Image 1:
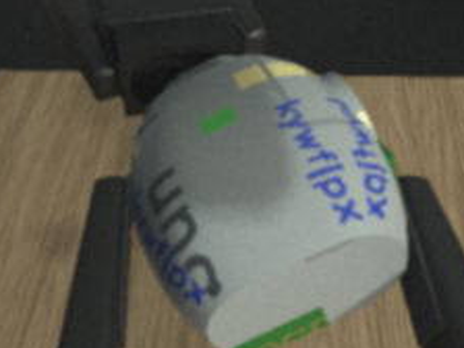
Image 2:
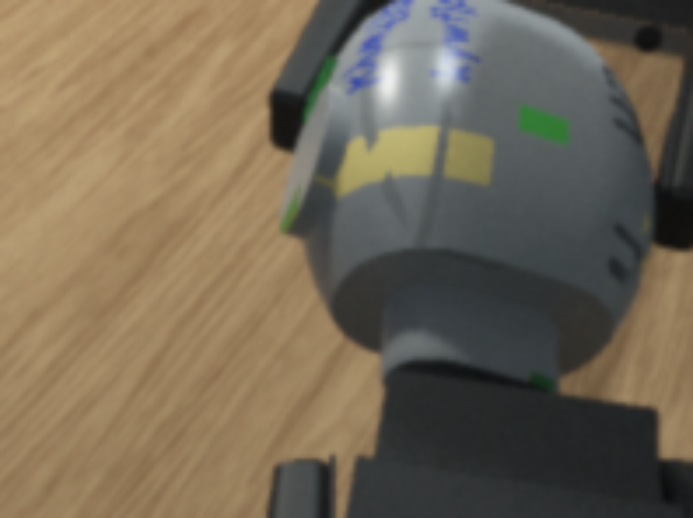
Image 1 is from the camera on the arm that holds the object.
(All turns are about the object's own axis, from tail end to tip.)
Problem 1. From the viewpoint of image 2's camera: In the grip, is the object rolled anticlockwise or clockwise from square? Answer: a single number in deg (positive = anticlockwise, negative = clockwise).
-22

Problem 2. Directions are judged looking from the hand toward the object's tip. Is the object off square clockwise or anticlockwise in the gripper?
Anticlockwise
